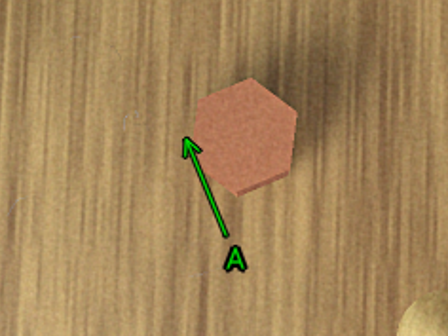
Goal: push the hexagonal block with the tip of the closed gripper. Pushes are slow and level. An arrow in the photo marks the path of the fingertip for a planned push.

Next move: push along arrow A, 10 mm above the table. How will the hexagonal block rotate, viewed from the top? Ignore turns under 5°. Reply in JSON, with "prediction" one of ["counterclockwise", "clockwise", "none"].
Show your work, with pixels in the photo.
The push goes from (226, 235) to (186, 139).
In the photo, it goes mostly up.
The center of mass is at (244, 139).
The push's line passes left of the center of mass.
Pushing up, left of the center of mass, turns it clockwise.
Answer: {"prediction": "clockwise"}
